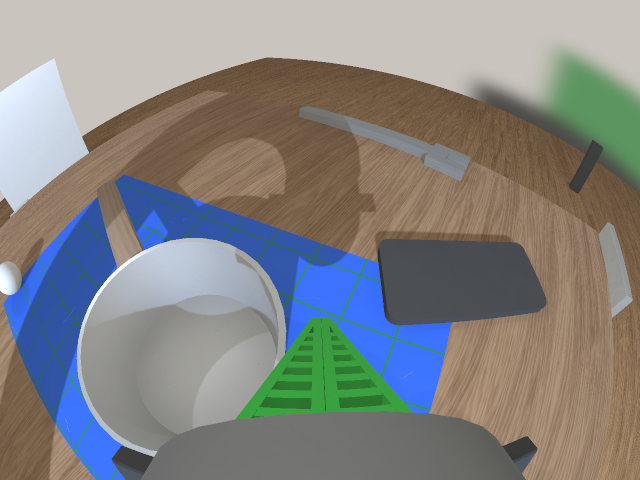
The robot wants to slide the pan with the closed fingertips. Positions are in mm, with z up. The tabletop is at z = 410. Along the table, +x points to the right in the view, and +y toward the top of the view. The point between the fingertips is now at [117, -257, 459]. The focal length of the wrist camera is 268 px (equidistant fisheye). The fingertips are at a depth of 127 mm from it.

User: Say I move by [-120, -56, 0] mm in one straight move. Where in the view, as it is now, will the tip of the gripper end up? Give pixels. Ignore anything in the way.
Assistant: [95, 394]

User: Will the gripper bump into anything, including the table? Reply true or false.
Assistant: true

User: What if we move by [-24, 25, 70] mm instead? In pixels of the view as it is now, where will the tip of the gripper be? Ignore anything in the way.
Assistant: [255, 171]

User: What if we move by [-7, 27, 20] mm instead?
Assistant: [307, 255]

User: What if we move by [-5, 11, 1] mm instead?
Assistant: [311, 304]
